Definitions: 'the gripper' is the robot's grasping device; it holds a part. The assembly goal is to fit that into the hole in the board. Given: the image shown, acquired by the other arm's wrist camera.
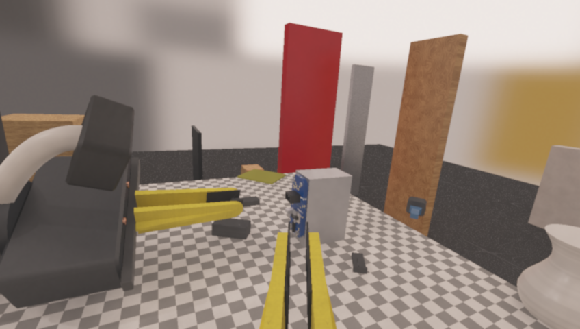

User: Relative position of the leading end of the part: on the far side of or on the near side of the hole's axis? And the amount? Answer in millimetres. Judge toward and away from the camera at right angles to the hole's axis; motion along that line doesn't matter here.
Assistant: Can't tell exactly from this view: probably between 9.0 mm to the near side and 2.0 mm to the far side. I'd look again from closer, or from another side.
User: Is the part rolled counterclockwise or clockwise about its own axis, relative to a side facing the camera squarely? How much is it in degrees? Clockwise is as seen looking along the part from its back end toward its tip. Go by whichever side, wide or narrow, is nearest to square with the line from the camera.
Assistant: Hard to tell from this view: probably between 44 degrees clockwise and 3 degrees clockwise. I'd look again from closer, or from another side.
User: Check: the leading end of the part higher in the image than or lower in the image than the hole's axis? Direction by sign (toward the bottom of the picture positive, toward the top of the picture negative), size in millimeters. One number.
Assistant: -0.1
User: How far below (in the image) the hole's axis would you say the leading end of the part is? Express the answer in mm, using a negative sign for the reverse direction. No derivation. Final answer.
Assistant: -0.1
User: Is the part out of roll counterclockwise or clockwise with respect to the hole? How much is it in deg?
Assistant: Hard to tell from this view: somewhere between 21 degrees clockwise and 19 degrees counterclockwise. I'd look again from closer, or from another side.
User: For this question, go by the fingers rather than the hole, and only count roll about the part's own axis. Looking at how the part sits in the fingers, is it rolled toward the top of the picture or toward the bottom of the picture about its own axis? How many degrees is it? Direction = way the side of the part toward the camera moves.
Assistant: Can't tell exactly from this view: probably between 44 degrees up and 3 degrees up. I'd look again from closer, or from another side.
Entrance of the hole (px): (287, 197)
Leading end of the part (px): (258, 200)
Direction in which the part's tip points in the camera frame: [0.91, -0.05, 0.42]
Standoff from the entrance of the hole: 29.3 mm
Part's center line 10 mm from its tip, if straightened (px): (247, 201)
